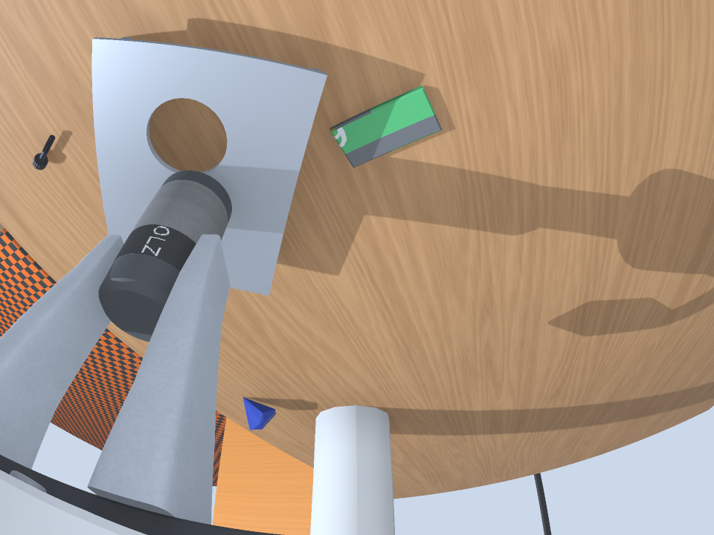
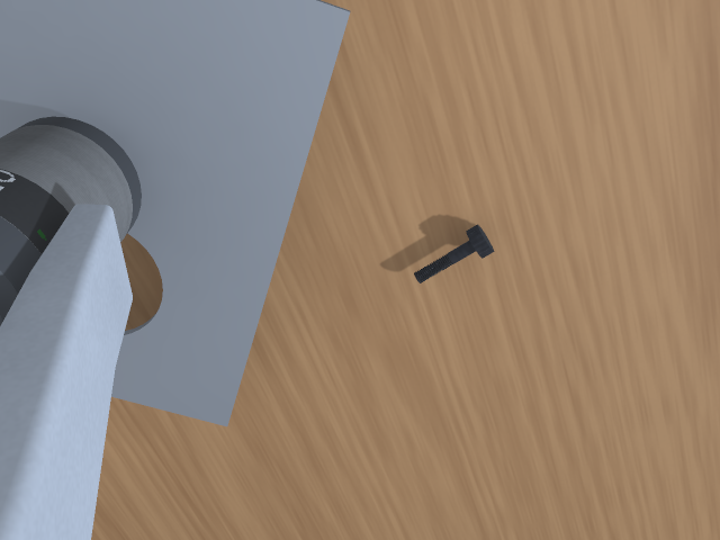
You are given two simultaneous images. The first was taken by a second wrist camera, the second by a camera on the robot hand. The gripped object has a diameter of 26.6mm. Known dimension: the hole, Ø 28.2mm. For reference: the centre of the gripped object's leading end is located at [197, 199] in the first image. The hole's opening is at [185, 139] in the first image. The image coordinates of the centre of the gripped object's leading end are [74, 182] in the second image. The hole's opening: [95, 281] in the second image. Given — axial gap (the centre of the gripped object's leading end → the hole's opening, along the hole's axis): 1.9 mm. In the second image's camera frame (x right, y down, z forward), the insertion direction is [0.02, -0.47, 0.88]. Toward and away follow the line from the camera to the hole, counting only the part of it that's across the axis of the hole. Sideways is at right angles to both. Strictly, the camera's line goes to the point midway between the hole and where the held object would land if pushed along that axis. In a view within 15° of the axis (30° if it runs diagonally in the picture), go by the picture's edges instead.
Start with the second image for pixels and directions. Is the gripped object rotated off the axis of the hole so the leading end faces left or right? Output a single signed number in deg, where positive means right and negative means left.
-1
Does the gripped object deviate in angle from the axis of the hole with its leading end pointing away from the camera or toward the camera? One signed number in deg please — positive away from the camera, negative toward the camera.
1
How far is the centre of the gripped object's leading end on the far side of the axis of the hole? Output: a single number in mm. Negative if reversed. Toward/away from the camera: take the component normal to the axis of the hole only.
-16.2
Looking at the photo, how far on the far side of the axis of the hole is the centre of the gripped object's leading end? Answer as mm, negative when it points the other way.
-16.2
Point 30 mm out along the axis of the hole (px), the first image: [146, 192]
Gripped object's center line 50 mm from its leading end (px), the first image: [141, 316]
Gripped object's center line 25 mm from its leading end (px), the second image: [13, 237]
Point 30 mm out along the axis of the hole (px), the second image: [28, 366]
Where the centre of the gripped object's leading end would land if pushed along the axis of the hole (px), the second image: [78, 179]
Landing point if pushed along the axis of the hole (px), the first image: [199, 196]
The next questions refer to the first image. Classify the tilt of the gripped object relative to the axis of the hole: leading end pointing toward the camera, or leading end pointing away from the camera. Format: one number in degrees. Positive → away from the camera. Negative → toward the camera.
-1
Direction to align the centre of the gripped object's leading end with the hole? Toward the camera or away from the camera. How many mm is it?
Toward, 17.3 mm
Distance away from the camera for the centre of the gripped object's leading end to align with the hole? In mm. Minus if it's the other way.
-17.3
